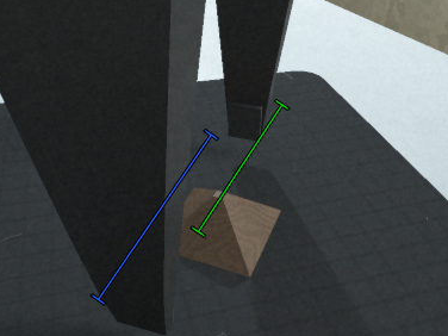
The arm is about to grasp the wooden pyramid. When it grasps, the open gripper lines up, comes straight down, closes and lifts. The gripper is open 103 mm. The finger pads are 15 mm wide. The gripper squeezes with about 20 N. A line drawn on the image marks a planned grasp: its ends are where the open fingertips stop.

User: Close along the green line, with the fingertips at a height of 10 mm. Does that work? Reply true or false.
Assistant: false
